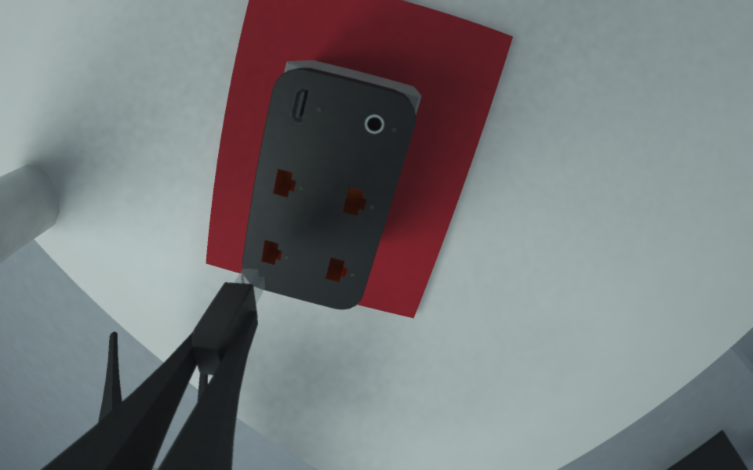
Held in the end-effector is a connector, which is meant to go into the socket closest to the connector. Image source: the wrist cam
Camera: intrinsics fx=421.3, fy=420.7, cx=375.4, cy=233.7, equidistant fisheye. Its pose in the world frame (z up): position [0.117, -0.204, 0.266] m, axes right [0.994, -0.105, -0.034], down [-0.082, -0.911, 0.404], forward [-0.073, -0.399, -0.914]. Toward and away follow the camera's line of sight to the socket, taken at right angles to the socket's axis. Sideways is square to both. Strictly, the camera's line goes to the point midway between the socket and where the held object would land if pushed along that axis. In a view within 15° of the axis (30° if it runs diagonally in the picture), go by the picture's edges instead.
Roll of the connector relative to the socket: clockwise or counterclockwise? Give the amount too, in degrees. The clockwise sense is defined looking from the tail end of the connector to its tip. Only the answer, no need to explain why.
14° counterclockwise

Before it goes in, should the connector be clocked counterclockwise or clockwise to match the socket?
clockwise

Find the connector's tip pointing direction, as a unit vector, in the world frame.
[0.00, 0.00, -1.00]
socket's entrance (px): (269, 252)
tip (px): (252, 280)
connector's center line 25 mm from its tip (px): (233, 314)
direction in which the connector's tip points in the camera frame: [0.03, -0.40, 0.91]
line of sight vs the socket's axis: 31°
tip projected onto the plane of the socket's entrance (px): (270, 249)
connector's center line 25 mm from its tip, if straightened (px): (233, 314)
